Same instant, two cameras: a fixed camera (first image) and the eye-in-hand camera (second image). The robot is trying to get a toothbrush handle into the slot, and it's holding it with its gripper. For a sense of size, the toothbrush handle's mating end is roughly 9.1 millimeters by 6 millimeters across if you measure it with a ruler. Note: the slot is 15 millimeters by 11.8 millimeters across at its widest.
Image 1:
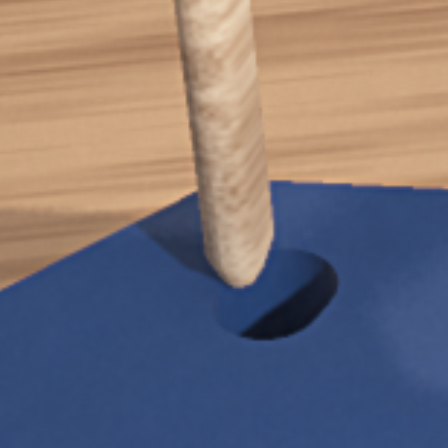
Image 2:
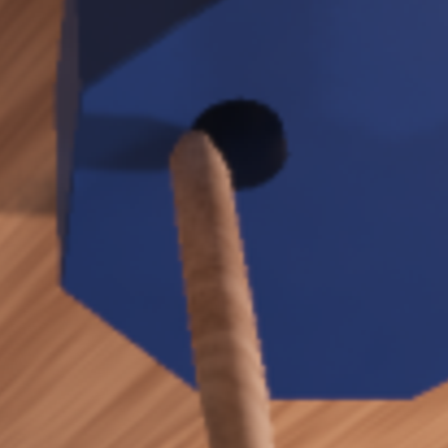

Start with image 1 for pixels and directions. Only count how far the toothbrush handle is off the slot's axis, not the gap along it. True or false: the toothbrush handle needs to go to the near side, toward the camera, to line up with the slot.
True
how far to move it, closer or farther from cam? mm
closer, 4.2 mm
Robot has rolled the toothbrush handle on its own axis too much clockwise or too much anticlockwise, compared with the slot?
anticlockwise
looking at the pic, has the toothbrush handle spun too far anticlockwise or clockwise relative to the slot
anticlockwise
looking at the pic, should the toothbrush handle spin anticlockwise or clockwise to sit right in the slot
clockwise
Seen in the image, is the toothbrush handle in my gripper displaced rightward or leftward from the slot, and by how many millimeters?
Leftward, 3.1 mm
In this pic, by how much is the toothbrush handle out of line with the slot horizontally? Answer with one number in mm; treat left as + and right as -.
+3.1 mm
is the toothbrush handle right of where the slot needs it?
no
